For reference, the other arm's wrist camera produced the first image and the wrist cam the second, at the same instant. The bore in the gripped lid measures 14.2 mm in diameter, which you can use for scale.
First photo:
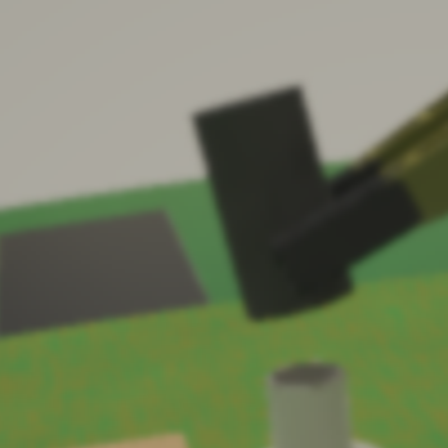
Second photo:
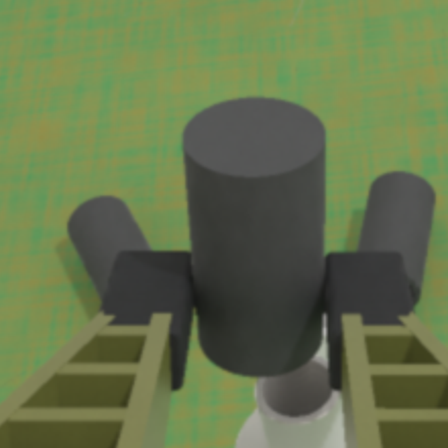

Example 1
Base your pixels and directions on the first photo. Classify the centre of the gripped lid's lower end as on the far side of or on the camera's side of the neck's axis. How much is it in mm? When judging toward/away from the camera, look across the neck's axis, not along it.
3 mm to the camera's side
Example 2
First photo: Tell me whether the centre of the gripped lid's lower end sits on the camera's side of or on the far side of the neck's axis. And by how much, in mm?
3 mm to the camera's side
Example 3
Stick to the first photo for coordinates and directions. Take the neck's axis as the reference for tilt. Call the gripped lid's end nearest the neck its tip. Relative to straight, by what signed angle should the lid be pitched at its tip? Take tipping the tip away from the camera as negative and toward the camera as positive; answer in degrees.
-6°
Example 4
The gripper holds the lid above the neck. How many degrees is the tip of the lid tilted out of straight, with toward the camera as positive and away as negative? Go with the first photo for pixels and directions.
+6°
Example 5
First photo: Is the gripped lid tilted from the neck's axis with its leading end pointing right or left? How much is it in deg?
10° right
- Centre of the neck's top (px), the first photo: (305, 374)
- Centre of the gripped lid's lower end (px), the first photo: (301, 304)
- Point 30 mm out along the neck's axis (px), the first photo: (288, 183)
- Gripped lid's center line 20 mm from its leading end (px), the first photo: (266, 175)
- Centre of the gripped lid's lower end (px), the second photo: (261, 334)
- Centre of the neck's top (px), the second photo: (297, 387)
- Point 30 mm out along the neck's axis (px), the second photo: (266, 243)
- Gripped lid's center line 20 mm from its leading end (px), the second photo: (256, 215)
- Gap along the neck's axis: 12 mm
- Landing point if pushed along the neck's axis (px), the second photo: (274, 388)
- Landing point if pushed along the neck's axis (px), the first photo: (308, 381)
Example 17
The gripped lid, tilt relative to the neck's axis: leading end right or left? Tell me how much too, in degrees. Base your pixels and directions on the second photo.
9° left
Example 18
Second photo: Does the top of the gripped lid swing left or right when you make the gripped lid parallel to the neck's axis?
Left
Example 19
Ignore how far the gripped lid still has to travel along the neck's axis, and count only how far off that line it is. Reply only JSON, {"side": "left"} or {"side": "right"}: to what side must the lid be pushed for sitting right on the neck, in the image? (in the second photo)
{"side": "right"}
